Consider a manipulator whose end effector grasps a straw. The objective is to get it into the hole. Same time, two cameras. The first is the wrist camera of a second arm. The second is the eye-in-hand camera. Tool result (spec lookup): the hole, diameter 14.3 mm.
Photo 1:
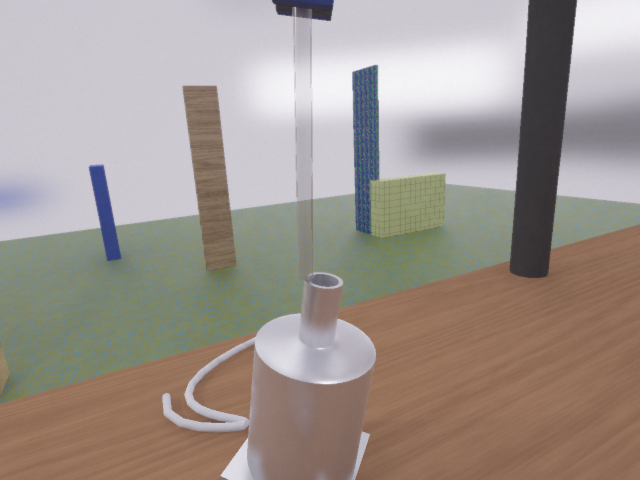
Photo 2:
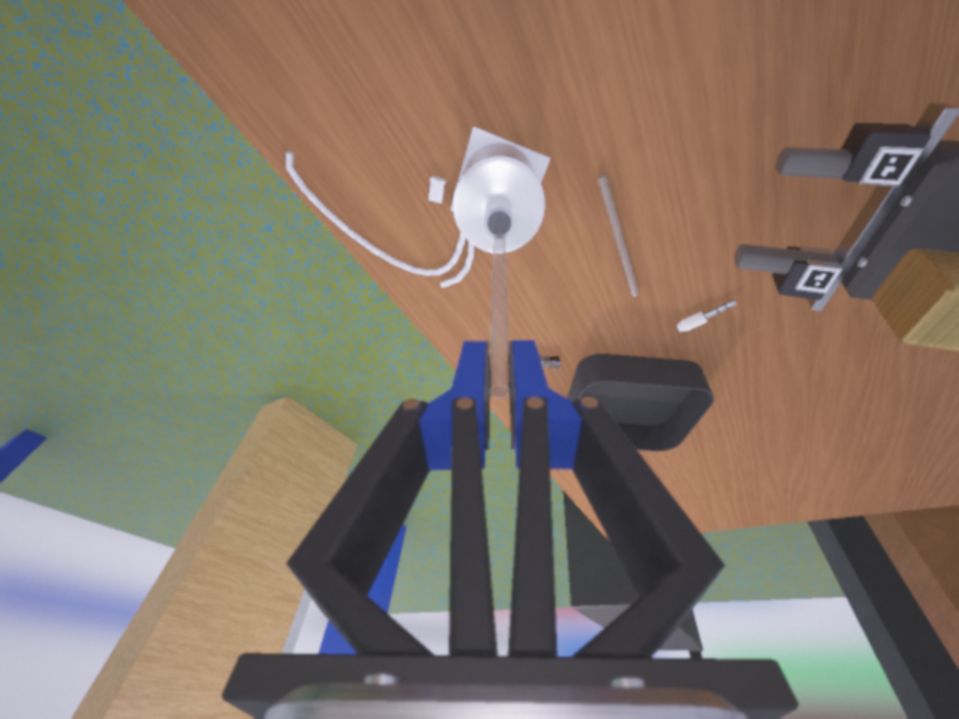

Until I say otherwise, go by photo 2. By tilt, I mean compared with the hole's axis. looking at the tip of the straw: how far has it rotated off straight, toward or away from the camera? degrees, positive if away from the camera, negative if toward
-7°

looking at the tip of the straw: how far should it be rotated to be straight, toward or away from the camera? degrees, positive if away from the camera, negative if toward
+7°

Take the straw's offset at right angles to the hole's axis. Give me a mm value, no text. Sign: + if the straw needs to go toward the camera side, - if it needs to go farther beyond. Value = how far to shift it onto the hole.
8.7

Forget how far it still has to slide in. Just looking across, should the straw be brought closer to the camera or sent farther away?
closer

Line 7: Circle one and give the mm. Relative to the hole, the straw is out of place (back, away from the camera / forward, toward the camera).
Back, away from the camera, 8.7 mm
